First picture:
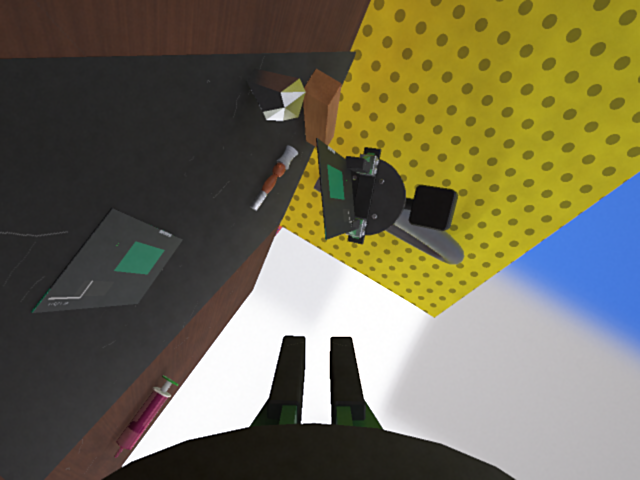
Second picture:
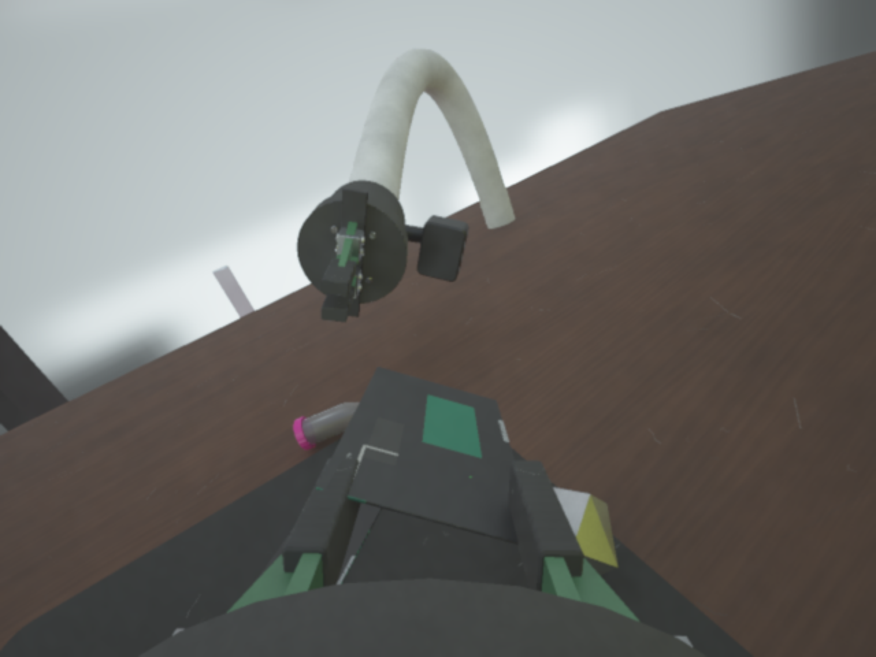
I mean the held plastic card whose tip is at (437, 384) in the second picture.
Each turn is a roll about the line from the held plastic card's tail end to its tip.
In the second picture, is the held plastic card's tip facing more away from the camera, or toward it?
Away
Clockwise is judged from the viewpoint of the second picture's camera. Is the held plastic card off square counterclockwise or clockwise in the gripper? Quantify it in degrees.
16° clockwise
